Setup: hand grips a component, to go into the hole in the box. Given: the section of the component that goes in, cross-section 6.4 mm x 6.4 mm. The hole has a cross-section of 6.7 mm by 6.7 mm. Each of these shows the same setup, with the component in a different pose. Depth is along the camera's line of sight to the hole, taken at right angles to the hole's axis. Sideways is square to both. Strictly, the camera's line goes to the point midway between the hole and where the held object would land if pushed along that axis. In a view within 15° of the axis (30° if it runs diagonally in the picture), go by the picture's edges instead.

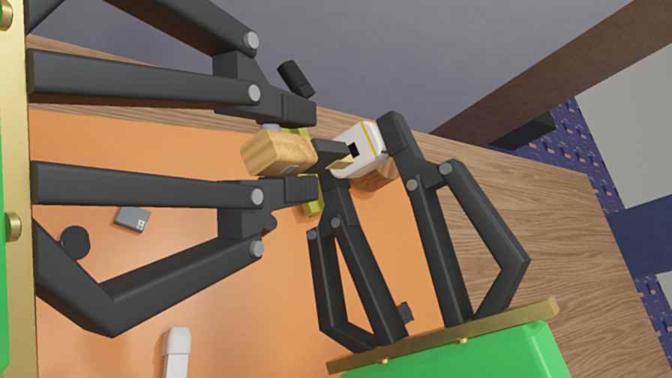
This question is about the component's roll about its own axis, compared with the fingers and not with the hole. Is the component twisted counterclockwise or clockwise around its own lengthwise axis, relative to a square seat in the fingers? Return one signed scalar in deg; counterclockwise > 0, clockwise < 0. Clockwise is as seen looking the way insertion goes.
27.1

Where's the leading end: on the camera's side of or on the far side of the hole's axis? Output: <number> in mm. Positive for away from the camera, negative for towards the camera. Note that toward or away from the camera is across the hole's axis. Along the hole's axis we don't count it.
-1.9

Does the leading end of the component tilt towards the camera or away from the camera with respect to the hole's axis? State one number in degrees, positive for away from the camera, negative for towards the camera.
0.4

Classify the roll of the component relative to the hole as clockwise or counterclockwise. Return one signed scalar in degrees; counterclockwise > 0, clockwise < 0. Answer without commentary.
2.5
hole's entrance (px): [351, 151]

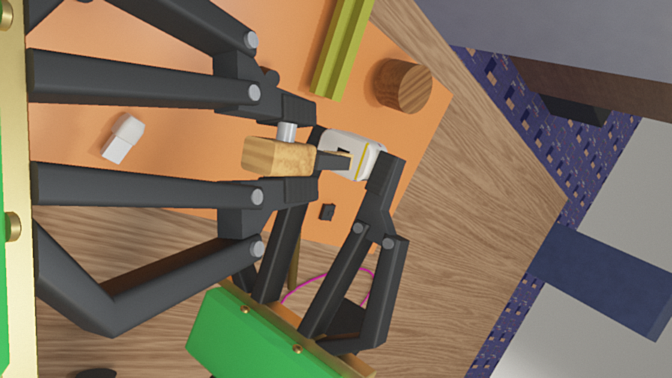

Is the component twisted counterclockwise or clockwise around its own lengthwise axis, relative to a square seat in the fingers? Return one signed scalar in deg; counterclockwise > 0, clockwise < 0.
-14.4

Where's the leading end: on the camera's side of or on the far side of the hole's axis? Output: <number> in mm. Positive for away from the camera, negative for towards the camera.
-5.5

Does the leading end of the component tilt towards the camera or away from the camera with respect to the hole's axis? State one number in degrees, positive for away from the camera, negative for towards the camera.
0.1

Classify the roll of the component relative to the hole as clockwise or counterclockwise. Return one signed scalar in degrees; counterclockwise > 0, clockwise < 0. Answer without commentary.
8.2
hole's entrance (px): [341, 156]

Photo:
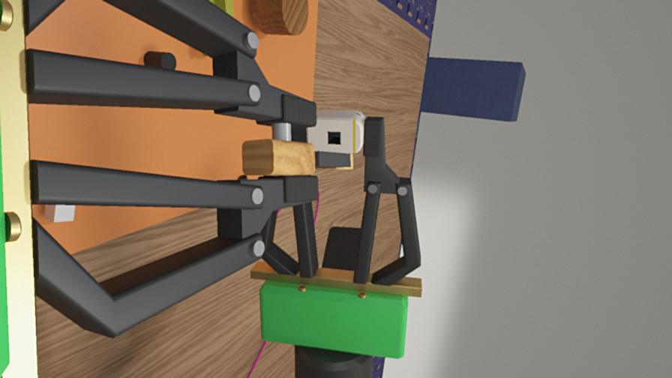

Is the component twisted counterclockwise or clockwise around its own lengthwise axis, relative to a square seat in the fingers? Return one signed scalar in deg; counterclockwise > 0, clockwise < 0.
0.0

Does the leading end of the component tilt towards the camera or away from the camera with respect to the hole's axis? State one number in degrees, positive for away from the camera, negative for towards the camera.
9.5

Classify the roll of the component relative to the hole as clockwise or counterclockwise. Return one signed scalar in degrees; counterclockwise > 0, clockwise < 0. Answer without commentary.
9.1
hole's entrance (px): [334, 138]

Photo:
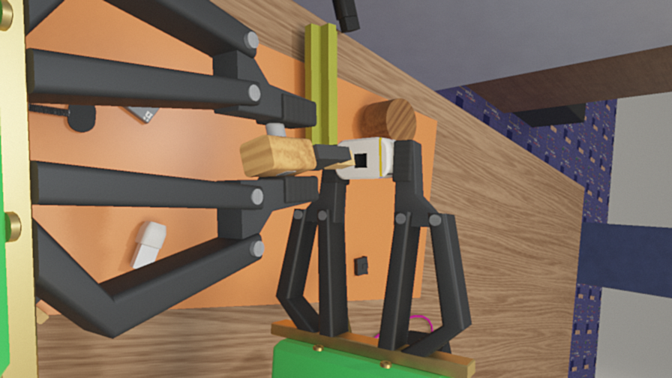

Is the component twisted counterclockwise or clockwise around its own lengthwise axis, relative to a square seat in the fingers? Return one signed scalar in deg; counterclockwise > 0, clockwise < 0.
13.5

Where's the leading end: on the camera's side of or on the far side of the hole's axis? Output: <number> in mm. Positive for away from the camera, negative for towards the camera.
-1.2

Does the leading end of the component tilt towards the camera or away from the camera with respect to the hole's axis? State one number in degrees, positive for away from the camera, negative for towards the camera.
-0.5

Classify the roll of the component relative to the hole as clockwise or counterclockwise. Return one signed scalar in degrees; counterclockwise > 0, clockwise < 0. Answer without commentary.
13.5
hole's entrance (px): [360, 160]
